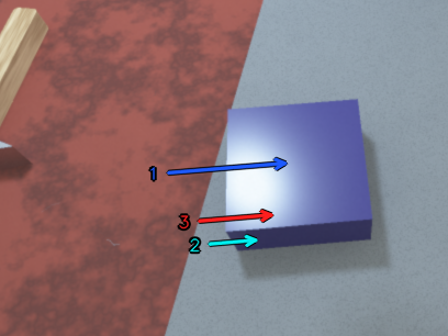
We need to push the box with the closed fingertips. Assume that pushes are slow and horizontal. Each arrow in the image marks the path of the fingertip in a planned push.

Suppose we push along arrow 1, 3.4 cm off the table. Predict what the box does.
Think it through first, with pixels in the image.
The push goes from [168, 172] to [284, 163].
In the image, it goes mostly right.
The center of mass is at [298, 173]. Projected to the push's height, it's at [296, 164].
The push's line passes through the center of mass.
Pushing right, through the center of mass, slides it with almost no turn.
Answer: It slides along with almost no turn.
